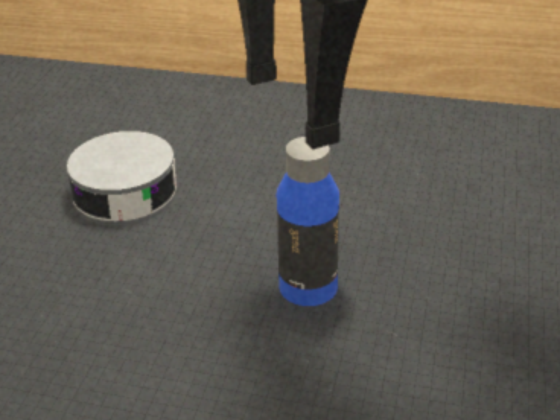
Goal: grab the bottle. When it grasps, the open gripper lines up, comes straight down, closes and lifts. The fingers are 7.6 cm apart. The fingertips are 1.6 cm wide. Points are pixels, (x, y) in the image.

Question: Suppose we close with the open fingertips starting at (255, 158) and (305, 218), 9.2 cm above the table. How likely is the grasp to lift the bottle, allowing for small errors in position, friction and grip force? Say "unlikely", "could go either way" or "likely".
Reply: unlikely
